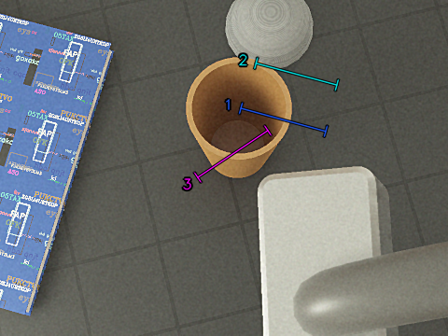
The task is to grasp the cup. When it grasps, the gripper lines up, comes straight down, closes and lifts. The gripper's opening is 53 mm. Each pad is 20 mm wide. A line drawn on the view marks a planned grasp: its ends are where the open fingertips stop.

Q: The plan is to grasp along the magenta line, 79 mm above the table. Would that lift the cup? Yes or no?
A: No
